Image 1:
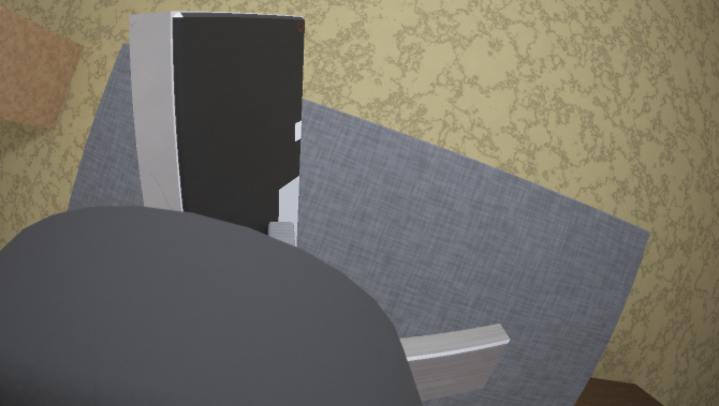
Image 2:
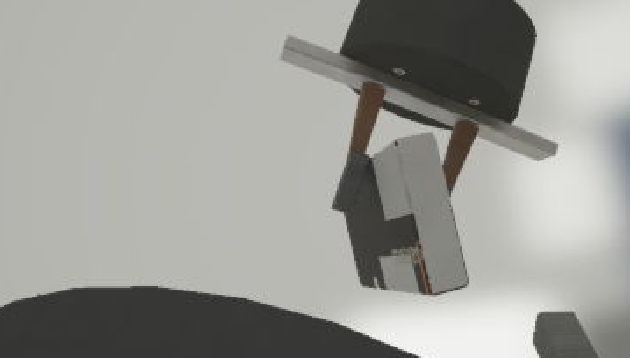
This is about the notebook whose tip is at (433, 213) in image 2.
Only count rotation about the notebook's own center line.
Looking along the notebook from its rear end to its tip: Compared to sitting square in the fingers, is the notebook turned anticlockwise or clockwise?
clockwise
